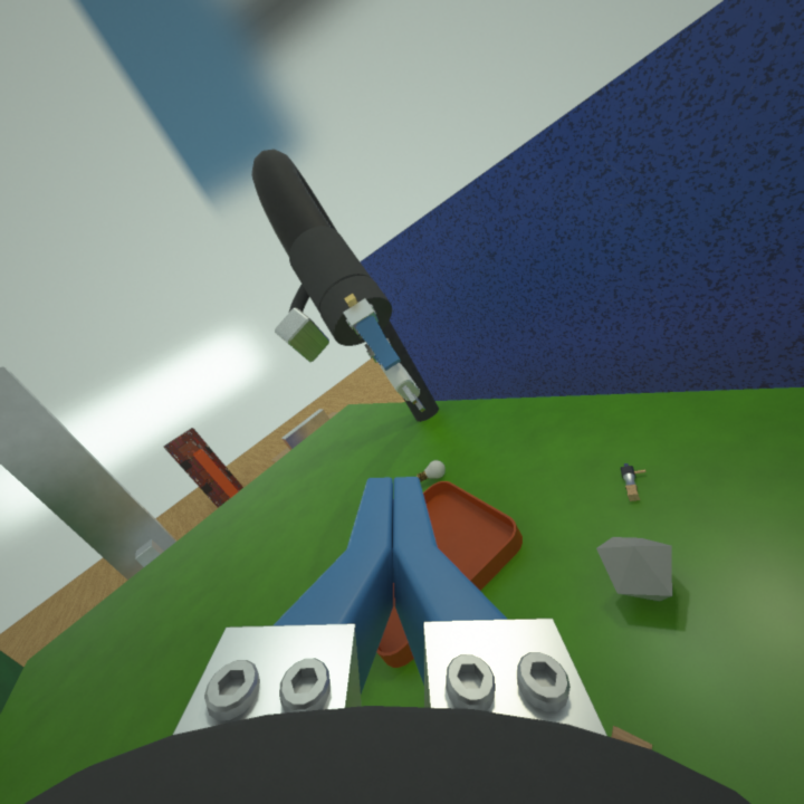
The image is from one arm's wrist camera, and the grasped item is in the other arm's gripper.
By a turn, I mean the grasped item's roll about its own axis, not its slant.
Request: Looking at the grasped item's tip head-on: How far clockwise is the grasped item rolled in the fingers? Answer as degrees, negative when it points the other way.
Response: -7
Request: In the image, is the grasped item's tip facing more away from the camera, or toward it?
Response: toward
